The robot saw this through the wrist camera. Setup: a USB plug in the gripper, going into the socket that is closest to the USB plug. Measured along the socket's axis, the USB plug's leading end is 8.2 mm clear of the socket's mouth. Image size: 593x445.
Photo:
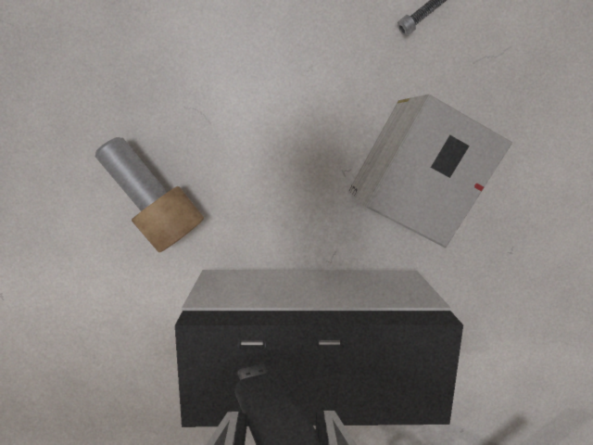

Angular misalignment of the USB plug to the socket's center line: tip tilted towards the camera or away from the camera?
Away
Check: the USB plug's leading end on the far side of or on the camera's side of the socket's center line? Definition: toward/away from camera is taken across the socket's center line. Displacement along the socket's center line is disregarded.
Far side
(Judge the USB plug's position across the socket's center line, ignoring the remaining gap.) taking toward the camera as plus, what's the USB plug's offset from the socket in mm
-2.9 mm
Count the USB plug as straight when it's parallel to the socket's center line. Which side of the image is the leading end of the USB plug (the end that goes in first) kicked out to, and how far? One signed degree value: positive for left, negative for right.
21°
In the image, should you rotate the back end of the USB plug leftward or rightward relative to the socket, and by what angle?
Leftward, 21°
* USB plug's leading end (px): [251, 369]
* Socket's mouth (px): [251, 345]
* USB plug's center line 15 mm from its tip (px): [267, 402]
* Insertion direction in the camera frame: [-0.03, -0.25, 0.97]
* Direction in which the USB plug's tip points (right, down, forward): [-0.39, -0.21, 0.90]
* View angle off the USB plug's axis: 37 deg
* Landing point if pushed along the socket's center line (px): [253, 353]
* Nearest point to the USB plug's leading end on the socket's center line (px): [249, 360]
